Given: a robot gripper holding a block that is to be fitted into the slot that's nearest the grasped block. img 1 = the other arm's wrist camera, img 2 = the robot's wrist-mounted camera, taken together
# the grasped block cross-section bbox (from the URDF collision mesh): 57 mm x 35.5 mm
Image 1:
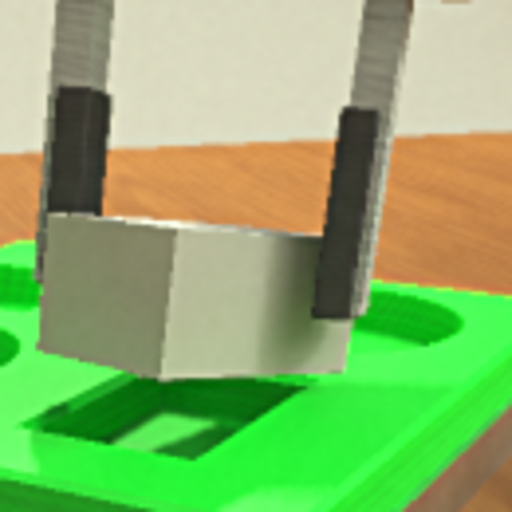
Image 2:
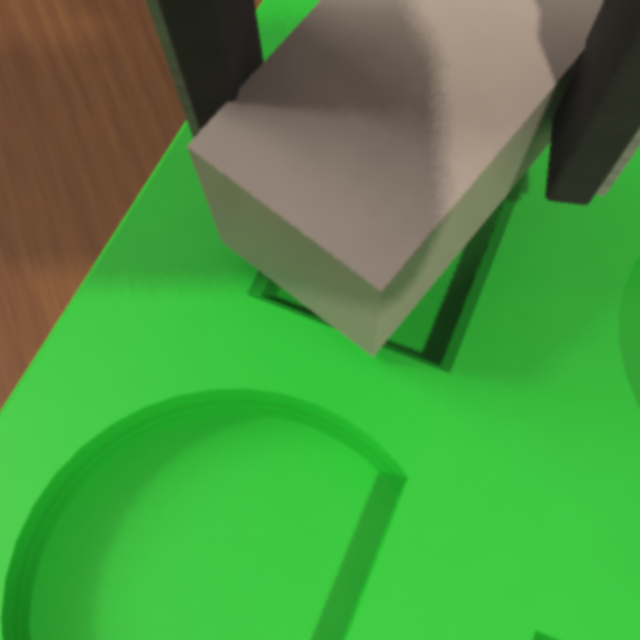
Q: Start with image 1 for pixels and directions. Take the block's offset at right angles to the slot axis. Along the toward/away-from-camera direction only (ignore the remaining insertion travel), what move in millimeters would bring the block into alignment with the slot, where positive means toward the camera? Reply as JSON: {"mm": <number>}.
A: {"mm": 1.4}
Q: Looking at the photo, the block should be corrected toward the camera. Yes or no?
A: Yes
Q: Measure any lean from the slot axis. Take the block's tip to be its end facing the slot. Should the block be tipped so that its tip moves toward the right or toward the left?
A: Its tip should move toward the right.
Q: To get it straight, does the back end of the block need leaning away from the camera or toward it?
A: Toward the camera
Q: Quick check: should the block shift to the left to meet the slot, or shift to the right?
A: It should shift to the left.
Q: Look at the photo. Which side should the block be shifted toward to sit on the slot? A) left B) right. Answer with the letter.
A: A
